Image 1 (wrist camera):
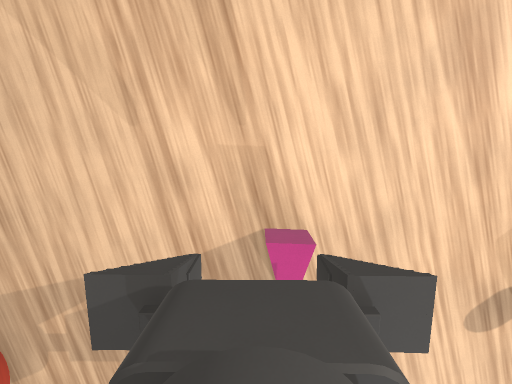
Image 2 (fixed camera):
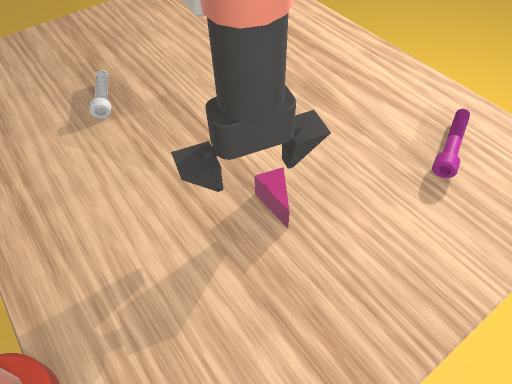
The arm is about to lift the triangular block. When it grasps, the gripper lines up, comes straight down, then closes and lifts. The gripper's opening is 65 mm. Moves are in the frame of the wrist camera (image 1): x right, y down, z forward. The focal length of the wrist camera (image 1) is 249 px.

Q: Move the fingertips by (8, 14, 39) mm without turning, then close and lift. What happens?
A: It's held firmly, and lifts cleanly.

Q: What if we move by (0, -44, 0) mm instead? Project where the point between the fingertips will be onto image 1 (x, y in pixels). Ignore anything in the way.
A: (258, 188)

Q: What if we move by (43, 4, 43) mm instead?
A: (316, 254)

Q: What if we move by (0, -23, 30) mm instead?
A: (258, 219)

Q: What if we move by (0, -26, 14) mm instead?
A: (258, 217)

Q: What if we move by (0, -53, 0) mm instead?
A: (258, 172)

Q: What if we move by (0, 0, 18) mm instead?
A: (258, 257)

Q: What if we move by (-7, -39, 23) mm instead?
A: (247, 197)
